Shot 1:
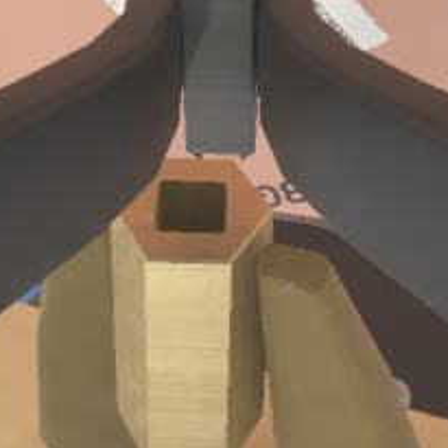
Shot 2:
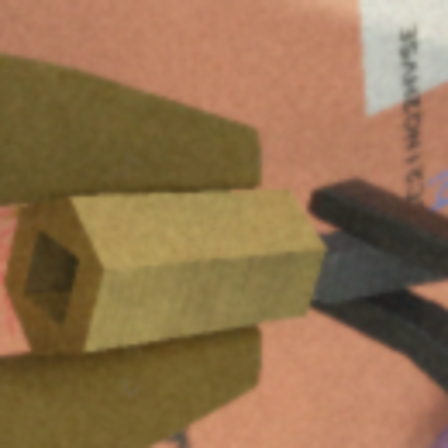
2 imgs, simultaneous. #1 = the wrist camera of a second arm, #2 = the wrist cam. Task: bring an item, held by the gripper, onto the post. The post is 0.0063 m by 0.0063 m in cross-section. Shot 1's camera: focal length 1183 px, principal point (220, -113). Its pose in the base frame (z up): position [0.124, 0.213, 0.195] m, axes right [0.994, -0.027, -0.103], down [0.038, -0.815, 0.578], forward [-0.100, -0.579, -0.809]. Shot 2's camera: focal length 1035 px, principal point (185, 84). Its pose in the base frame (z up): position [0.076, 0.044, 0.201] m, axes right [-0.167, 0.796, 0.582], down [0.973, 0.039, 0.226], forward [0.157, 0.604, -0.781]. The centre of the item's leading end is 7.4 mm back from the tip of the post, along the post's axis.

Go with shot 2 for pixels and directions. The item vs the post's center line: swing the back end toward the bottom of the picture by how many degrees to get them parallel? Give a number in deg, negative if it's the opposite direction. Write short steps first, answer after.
Leading end at (272, 255)
30 mm back along its center line: (53, 276)
If it were straight, that would be at (47, 284)
The difference has a component of 6.5 px toward the top of the picture
At about 11.05 px/mm, that's 6.5 / 11.05 = 0.6 mm
Its back end leans asin(0.6 / 30) = 1° that way, so its leading end points toward the bottom of the picture
Answer: 1
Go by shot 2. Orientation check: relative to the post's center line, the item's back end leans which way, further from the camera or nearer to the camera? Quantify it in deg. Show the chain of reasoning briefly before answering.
If it were straight, the item would be seen about 44° from end-on
It's seen about 42° from end-on
Its back end leans 44 - 42 = 2° nearer to the camera, so its leading end points further from the camera
Answer: Nearer, 2°
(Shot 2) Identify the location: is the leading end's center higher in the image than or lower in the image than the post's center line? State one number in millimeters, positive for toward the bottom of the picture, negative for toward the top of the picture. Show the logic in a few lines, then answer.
Leading end at (272, 255), post at (304, 270)
Gap along the axis ≈ 7.4 mm
Pushed straight on, it lands at (316, 249)
Its miss has a component of 18.8 px toward the top of the picture
Scale that way ≈ 8.71 px/mm
Offset = 18.8 / 8.71 = 2.2 mm
Answer: -2.2
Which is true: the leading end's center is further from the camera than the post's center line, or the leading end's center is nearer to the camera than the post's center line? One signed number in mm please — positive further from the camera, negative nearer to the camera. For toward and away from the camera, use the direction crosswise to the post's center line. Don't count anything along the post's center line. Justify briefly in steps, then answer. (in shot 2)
Shot 2: leading end at (272, 255), post at (304, 270)
Shot 1: leading end at (191, 206), post at (222, 141)
Let g be the gap along the axis, d the offset away from shot 2's camera, and s the offset downward in shot 2
s ≈ -2.2 mm
In shot 2 it looks 3.2 mm out along the axis: 0.68 g + 0.74 d + 0.01 s = 3.2
In shot 1 it looks 6.0 mm out along the axis: 0.73 g - 0.57 d + 0.37 s = 6.0
Solving: g = 7.4 mm, d = -2.5 mm
Answer: -2.5
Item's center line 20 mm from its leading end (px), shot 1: (190, 347)
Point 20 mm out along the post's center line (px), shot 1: (226, 288)
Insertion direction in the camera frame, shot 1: [-0.02, -0.86, -0.51]
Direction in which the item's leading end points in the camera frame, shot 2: [0.73, 0.05, 0.69]
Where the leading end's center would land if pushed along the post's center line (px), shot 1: (189, 148)
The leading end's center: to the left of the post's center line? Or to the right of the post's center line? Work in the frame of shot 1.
Left
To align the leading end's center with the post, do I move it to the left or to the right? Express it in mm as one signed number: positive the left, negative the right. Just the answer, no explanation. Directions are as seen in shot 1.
-3.2
